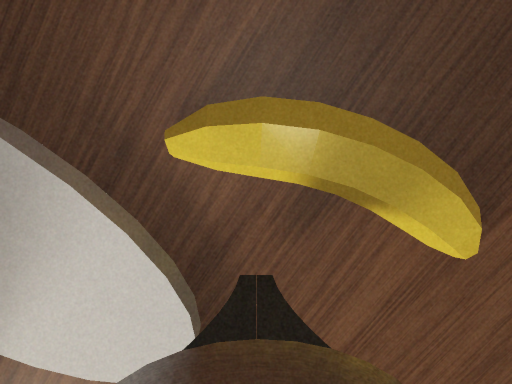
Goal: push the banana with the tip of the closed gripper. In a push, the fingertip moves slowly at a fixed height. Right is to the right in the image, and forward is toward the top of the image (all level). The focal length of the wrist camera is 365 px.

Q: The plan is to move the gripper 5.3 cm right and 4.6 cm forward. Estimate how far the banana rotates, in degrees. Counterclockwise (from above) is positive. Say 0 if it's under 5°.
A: 26
